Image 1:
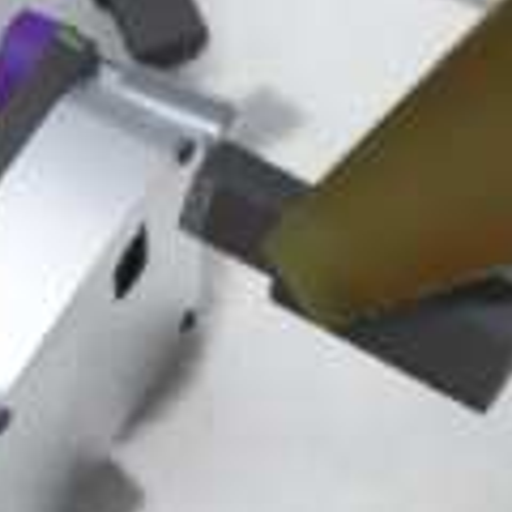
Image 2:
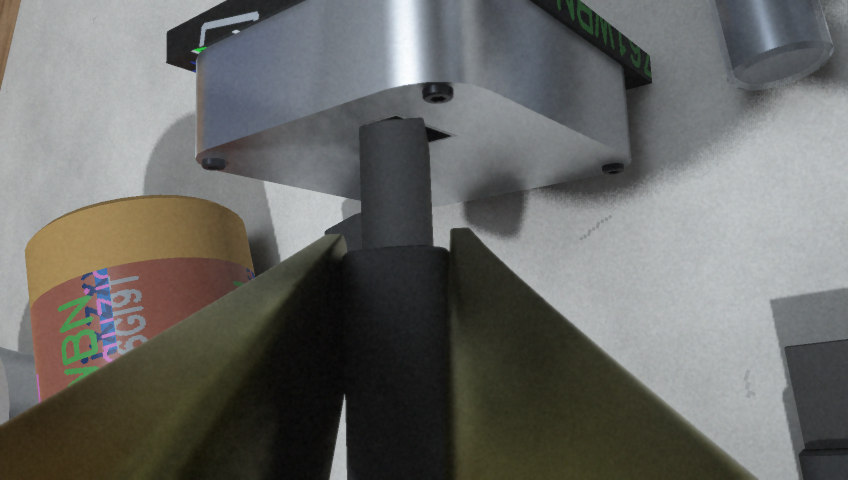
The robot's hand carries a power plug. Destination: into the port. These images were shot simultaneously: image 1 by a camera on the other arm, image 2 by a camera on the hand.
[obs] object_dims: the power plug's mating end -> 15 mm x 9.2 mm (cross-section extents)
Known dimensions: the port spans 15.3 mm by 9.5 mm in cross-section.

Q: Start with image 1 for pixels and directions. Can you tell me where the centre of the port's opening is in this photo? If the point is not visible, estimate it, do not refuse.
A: (130,265)

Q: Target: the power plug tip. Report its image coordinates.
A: (197,188)

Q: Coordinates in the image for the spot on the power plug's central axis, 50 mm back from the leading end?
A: (484,342)

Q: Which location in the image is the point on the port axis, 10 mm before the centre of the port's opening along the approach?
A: (184,295)

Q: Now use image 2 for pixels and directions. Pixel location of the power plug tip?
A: (395,135)

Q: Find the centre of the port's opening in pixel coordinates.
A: (403,132)

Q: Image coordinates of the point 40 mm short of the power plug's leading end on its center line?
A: (404,416)

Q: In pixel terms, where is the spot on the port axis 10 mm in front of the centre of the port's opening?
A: (405,189)

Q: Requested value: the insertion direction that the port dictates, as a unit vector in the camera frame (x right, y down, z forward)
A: [-0.04, -0.99, 0.16]

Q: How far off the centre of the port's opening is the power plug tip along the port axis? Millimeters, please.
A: 6 mm

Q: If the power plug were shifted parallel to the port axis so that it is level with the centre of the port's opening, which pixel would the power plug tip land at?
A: (394,95)

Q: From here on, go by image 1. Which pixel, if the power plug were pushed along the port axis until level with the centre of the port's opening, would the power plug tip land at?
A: (163,170)

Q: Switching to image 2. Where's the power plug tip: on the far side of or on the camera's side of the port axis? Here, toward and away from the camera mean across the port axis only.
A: Camera's side

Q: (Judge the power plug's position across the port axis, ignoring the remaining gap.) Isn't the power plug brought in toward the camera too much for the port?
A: Yes

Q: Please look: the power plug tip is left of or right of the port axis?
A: Left

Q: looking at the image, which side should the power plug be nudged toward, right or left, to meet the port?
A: right

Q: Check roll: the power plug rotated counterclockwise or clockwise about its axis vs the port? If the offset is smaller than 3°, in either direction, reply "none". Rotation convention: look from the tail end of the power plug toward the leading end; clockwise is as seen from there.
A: Clockwise

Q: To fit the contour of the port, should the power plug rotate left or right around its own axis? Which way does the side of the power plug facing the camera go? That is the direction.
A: Left

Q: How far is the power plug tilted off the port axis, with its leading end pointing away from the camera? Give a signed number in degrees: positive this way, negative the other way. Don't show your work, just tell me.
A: 0

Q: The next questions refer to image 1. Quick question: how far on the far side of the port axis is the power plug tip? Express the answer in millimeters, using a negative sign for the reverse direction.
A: -9

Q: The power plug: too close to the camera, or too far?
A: Too close
